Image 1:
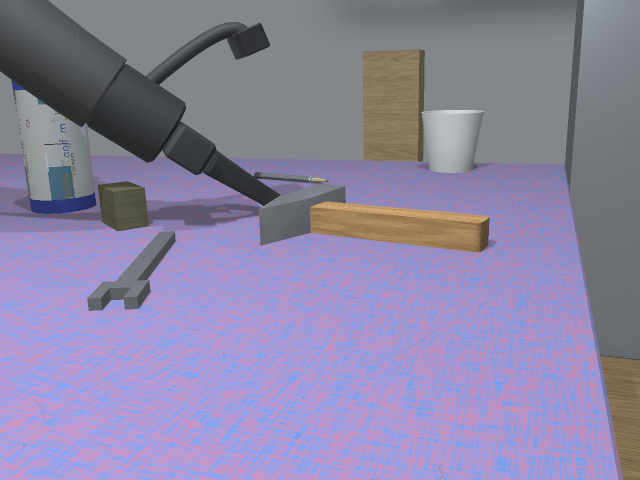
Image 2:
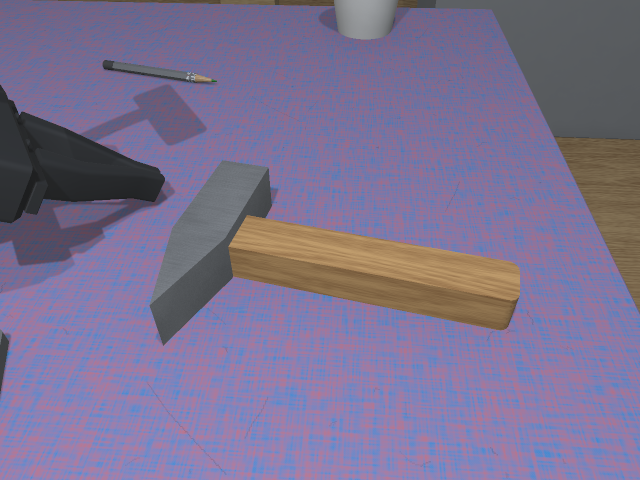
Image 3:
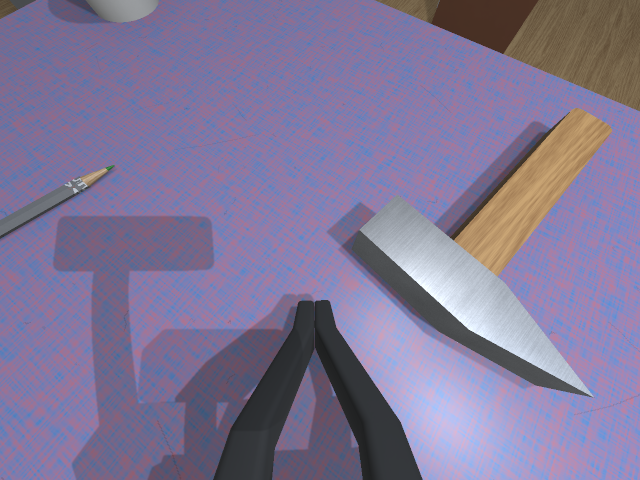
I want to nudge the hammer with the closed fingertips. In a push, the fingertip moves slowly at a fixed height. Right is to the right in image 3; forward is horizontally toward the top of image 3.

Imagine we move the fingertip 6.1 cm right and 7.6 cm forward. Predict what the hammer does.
It slides, and turns clockwise by about 35° (seen from above).

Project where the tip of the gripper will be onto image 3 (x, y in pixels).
(408, 192)

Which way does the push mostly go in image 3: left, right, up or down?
up

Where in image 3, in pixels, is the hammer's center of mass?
(446, 274)

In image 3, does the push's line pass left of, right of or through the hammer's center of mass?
Left of it
